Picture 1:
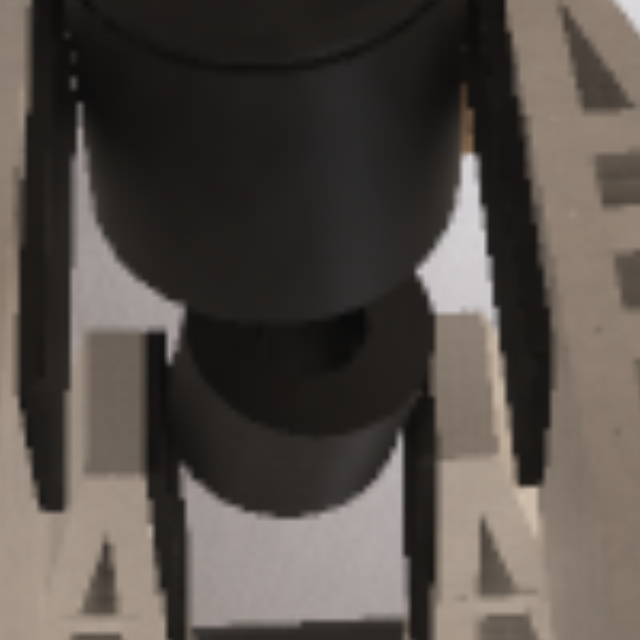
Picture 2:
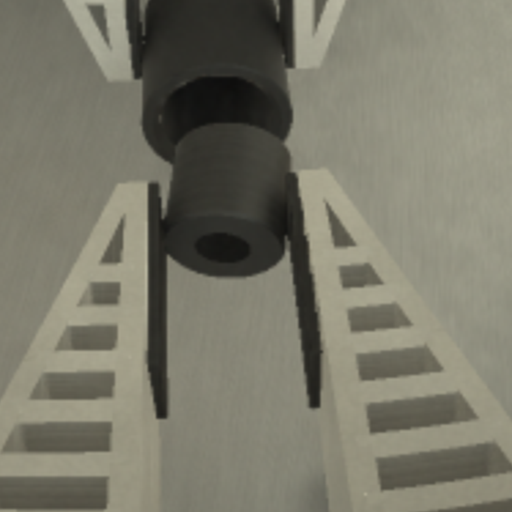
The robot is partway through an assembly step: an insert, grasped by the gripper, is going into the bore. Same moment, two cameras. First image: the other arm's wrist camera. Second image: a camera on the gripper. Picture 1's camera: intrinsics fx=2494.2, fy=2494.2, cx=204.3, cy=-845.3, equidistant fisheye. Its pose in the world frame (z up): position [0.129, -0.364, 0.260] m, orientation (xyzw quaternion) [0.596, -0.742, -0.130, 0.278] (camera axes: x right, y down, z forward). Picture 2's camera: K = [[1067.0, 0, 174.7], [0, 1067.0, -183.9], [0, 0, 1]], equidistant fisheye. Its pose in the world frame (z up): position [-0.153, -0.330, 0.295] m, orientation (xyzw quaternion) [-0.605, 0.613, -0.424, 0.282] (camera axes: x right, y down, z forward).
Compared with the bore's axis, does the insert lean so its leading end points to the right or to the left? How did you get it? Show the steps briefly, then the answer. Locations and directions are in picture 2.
Leading end at (233, 159)
10 mm back along its center line: (227, 209)
If it were straight, that would be at (236, 204)
The difference has a component of 9.6 px to the left
At about 6.48 px/mm, that's 9.6 / 6.48 = 1.5 mm
Its rear end leans asin(1.5 / 10) = 9° that way, so its leading end points to the right
Answer: right
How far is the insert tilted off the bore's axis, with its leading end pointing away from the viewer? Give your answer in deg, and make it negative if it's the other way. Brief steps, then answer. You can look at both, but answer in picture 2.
If it were straight, the insert would be seen about 44° from end-on
It's seen about 52° from end-on
Its rear end leans 52 - 44 = 8° away from the viewer, so its leading end points toward the viewer
Answer: -8
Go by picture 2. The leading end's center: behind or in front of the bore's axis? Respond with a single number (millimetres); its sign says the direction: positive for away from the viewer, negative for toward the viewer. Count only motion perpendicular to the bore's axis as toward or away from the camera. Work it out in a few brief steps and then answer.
Picture 2: leading end at (233, 159), bore at (217, 123)
Picture 1: leading end at (311, 324), bore at (275, 176)
Let g be the gap along the axis, d the offset away from picture 2's camera, and s the offset to the right in picture 2
s ≈ 2.2 mm
In picture 2 it looks 6.2 mm out along the axis: 0.67 g + 0.74 d - 0.01 s = 6.2
In picture 1 it looks 11.4 mm out along the axis: 0.6 g - 0.8 d + 0.01 s = 11.4
Solving: g = 13.7 mm, d = -4.0 mm
Answer: -4.0
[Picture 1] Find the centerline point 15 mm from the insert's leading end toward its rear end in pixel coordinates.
(284, 403)
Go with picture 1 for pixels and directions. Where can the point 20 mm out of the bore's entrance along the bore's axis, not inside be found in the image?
(282, 326)
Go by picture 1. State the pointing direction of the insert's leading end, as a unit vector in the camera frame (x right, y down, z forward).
[0.10, -0.79, -0.60]
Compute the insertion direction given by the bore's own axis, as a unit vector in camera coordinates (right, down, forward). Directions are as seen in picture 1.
[-0.05, -0.87, -0.50]
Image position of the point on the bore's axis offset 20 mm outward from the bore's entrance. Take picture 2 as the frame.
(223, 205)
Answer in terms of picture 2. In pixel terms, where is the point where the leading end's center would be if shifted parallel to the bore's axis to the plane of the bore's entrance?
(228, 104)
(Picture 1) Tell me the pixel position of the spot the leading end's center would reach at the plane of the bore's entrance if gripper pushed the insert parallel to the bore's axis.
(307, 220)
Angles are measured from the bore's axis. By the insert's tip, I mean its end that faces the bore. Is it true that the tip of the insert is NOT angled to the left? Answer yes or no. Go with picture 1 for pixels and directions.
yes
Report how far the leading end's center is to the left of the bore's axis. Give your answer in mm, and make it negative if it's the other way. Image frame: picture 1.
-2.2
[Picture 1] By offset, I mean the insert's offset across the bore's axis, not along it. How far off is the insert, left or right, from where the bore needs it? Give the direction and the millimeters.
2.2 mm right
